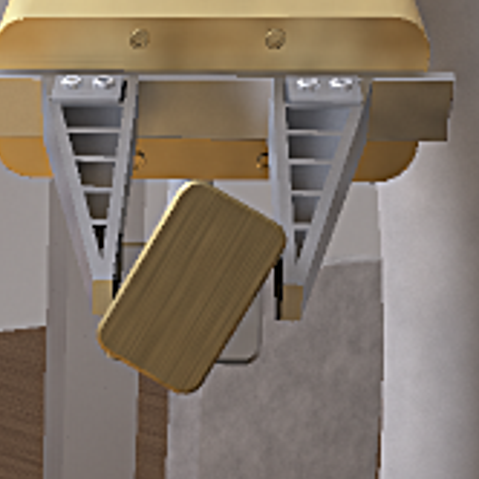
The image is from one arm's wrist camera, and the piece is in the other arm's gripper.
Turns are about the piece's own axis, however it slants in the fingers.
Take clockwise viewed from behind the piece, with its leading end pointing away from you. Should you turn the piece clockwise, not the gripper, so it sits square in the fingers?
Yes
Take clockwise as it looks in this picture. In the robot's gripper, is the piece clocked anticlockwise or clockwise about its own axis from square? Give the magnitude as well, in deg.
28.5° clockwise
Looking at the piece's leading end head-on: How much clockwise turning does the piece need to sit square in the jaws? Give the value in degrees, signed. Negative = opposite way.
-28.5
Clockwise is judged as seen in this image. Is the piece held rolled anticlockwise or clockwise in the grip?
Clockwise
